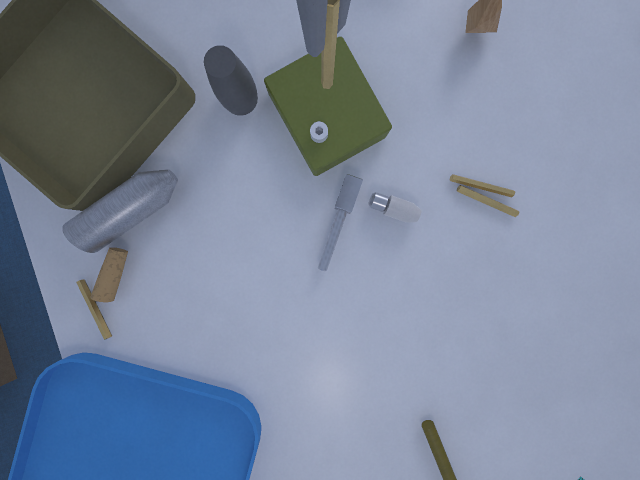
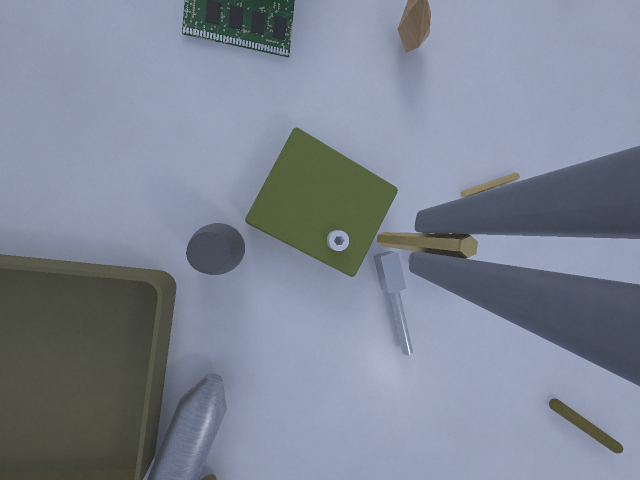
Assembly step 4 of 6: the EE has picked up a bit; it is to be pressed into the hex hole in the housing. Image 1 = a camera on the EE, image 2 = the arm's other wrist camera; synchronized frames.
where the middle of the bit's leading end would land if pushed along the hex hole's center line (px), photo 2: (343, 235)
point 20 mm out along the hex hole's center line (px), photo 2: (348, 242)
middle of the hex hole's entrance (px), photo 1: (319, 130)
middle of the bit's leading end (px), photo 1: (327, 84)
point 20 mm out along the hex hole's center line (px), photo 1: (318, 118)
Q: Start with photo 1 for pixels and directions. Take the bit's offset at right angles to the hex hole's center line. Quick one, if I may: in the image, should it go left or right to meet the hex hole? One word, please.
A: left
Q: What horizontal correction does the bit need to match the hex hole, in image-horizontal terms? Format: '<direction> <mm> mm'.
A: left 4.2 mm
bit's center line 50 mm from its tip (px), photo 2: (464, 246)
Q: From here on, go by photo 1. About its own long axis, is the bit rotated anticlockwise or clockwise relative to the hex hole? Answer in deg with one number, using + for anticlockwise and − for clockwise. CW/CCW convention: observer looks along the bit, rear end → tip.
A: 20
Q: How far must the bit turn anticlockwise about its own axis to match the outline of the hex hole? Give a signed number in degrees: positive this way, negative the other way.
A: -20
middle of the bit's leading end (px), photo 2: (382, 239)
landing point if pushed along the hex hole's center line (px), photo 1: (324, 129)
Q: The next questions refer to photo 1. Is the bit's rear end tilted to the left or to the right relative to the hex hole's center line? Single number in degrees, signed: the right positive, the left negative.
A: 0
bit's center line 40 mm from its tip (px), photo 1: (329, 24)
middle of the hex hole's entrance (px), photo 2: (339, 240)
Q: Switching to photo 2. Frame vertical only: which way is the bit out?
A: Toward the top
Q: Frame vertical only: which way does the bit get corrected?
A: Toward the bottom
